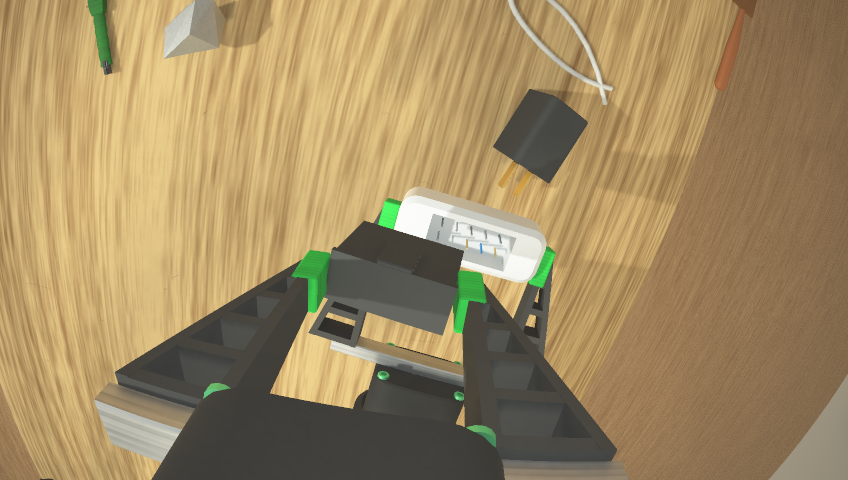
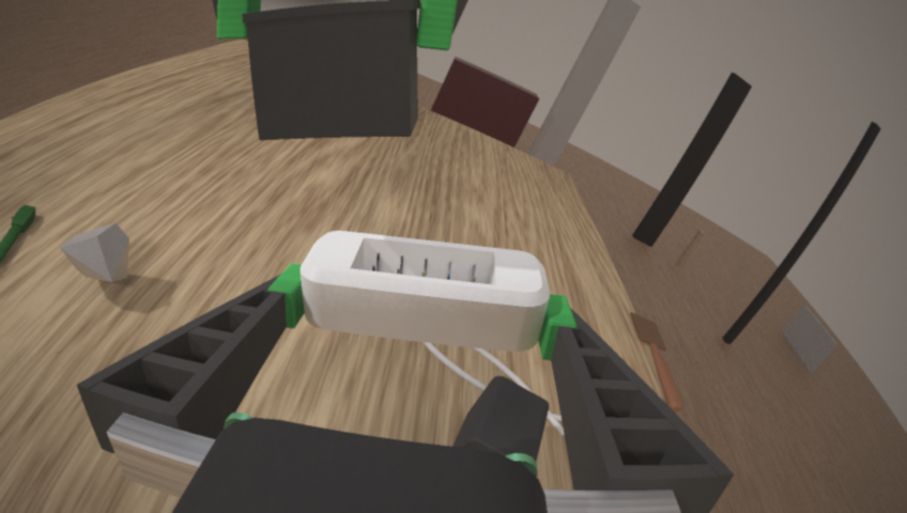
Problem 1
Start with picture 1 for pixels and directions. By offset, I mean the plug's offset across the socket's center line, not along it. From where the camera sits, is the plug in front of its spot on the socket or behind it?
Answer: in front
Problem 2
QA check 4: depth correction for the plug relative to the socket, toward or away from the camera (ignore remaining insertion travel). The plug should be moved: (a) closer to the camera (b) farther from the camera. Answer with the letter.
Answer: b
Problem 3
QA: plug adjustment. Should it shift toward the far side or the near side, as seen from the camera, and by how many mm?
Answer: Far side, 5.1 mm
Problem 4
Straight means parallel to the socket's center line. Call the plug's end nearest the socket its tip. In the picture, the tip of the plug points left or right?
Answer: right
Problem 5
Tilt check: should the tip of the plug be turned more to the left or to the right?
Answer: left
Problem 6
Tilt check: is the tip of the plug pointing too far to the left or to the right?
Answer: right
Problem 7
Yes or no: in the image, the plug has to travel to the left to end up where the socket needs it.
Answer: No
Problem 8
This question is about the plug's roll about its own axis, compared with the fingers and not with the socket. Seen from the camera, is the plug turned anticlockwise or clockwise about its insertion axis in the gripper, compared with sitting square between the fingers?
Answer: Clockwise
